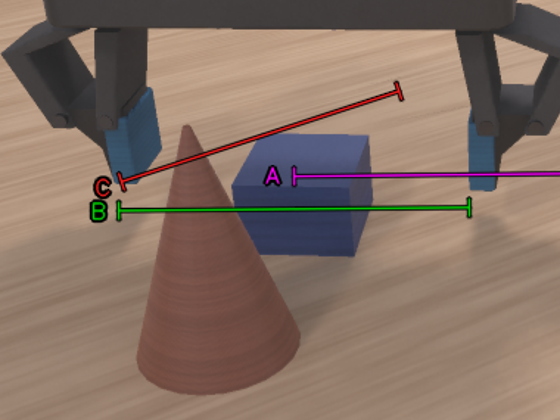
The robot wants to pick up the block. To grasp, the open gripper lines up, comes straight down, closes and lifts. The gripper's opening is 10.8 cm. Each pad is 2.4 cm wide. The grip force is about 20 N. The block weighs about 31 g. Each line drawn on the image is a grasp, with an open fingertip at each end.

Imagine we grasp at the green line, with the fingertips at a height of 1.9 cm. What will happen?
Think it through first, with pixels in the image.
Open fingertips: [118, 210] and [469, 207]
Way in: clear.
The fingers overlap it by 0.6 cm from their tips.
Width at the pads: 3.6 cm
Once gripped, the pads press on it head-on.
Weight: about 31 g
Center of mass: [306, 193], 1.6 cm horizontally from the middle of where it's gripped
The pads can hold that.
Answer: It's held firmly, and lifts cleanly.
